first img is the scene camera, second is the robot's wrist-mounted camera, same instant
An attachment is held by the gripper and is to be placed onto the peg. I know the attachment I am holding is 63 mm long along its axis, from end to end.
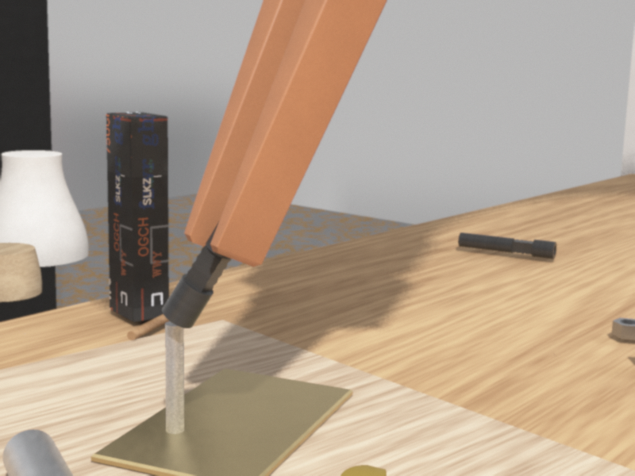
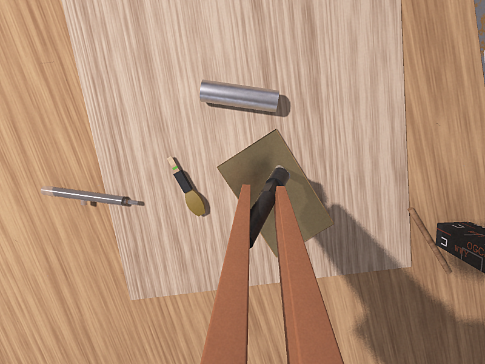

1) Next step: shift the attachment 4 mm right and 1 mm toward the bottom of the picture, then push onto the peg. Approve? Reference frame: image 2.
Not yet. Tilt the attachment's back end 21° right and 21° toward the top of the picture, pivoting on its leading end. Then make that move, and slide it straight on.
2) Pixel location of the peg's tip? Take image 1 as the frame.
[174, 323]
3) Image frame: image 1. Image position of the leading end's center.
[177, 318]
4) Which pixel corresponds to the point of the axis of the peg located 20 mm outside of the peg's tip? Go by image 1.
[174, 263]
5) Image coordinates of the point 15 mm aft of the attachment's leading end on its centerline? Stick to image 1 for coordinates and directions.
[200, 280]
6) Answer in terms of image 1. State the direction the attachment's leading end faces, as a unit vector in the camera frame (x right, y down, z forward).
[-0.52, 0.81, 0.26]
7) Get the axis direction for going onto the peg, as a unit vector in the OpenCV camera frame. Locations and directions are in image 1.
[-0.03, 0.98, 0.20]
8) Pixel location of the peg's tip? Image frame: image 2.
[285, 175]
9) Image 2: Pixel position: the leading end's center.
[280, 175]
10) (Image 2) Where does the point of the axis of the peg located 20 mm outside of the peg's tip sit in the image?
[290, 180]
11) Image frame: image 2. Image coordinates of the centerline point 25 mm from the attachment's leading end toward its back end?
[268, 196]
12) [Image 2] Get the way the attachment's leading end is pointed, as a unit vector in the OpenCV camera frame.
[0.38, -0.50, 0.78]
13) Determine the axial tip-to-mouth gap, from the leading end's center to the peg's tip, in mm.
3
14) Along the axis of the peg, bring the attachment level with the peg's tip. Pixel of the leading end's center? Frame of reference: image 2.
[280, 174]
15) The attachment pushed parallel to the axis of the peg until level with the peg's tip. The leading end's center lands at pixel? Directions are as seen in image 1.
[177, 326]
